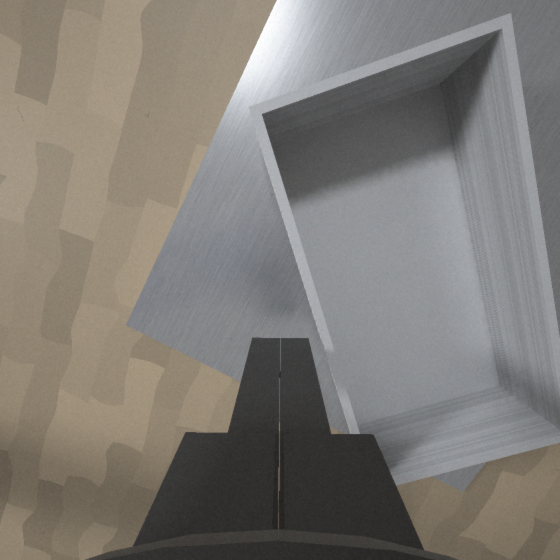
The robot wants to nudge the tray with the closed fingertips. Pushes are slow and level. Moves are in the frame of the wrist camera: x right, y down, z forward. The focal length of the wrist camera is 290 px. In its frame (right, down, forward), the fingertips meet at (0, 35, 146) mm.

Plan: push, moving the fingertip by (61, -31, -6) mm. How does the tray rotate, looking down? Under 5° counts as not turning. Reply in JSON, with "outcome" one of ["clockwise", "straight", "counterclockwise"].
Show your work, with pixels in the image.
The push goes from (280, 349) to (406, 286).
In the image, it goes mostly right.
The center of mass is at (401, 277). Projected to the push's height, it's at (417, 285).
The push's line passes through the center of mass.
Pushing right, through the center of mass, slides it with almost no turn.
Answer: {"outcome": "straight"}

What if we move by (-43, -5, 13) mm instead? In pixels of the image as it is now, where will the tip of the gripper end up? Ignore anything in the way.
(201, 333)

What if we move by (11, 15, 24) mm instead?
(298, 365)
